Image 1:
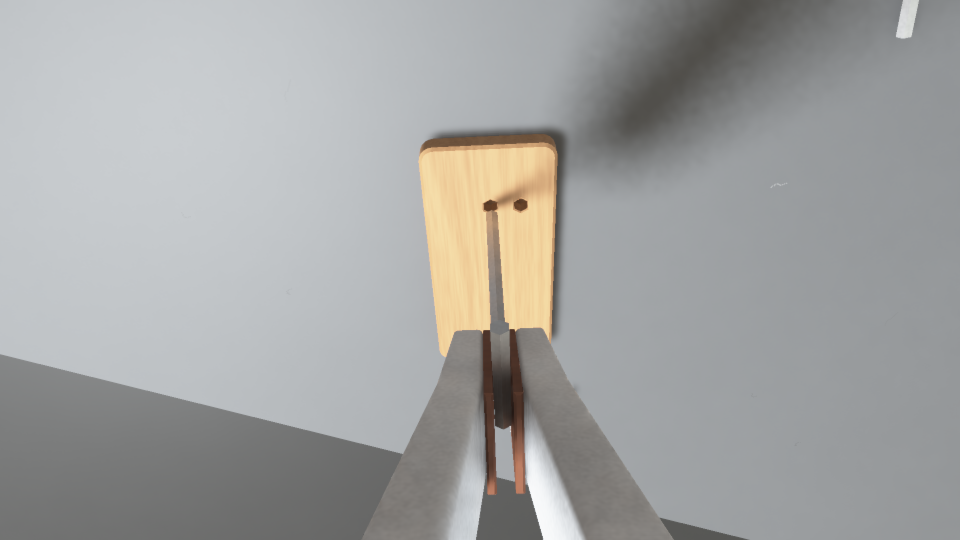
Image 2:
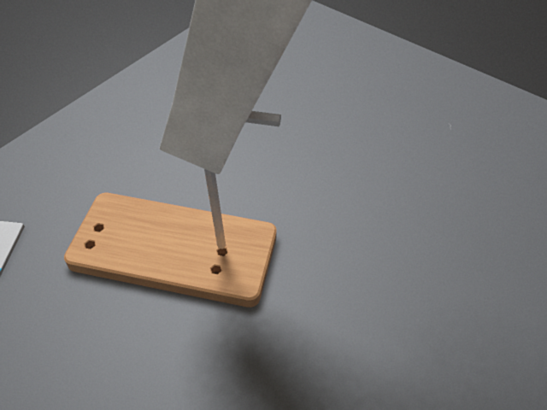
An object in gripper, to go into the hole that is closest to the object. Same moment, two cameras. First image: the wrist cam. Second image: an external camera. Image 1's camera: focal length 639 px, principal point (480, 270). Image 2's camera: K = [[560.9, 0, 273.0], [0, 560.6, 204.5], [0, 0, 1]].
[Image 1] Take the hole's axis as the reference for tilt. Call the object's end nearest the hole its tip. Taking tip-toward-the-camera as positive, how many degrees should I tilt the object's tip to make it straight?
-2 degrees
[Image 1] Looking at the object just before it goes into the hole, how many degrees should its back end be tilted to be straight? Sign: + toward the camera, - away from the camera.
+2°
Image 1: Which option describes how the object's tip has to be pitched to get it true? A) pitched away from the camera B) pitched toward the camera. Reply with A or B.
A
